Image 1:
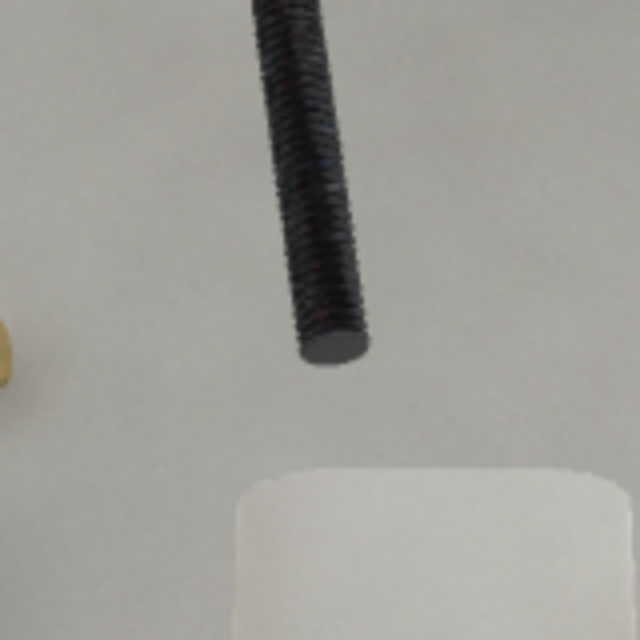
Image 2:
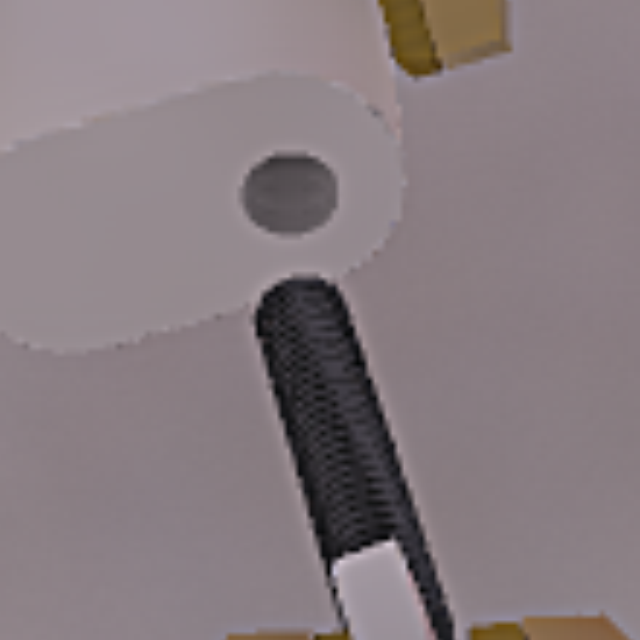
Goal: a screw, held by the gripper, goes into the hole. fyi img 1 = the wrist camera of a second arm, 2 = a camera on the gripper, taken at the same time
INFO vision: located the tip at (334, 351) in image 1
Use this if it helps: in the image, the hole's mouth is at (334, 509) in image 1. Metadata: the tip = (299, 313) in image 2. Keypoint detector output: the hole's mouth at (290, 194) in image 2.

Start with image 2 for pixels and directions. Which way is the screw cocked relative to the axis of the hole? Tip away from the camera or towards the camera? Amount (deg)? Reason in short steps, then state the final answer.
If it were straight, the screw would be seen about 35° from end-on
It's seen about 35° from end-on
Its rear end leans 35 - 35 = 0°
Answer: 0°
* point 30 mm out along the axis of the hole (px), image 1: (334, 103)
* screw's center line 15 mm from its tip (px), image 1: (307, 155)
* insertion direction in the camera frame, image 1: [0.01, 0.94, -0.33]
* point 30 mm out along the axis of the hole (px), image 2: (316, 538)
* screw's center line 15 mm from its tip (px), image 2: (352, 483)
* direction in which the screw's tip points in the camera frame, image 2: [-0.16, -0.57, 0.81]
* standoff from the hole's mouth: 11.2 mm
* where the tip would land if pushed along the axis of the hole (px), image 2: (290, 194)
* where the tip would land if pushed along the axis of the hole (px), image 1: (334, 509)
